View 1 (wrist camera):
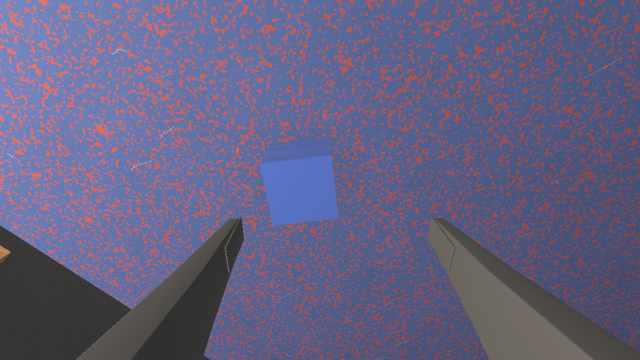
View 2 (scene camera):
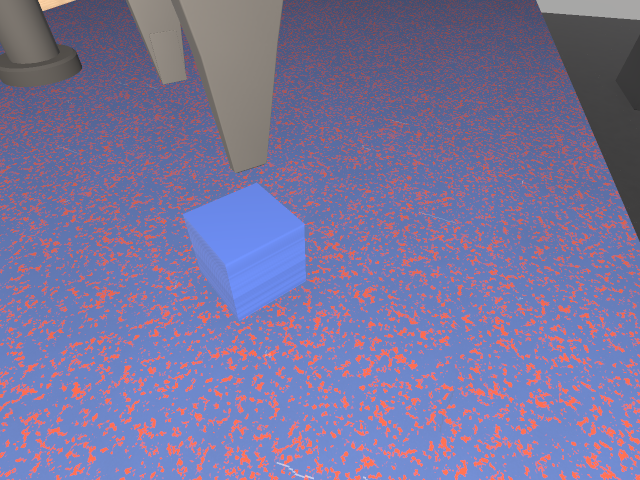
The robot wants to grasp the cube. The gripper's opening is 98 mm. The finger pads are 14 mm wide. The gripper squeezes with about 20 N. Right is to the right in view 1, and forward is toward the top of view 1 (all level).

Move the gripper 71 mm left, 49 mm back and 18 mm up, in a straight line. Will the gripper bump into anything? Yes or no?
No

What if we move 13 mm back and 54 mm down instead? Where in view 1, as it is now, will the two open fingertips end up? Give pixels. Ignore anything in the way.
(263, 202) and (398, 202)

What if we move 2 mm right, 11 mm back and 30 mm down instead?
(259, 218) and (412, 217)
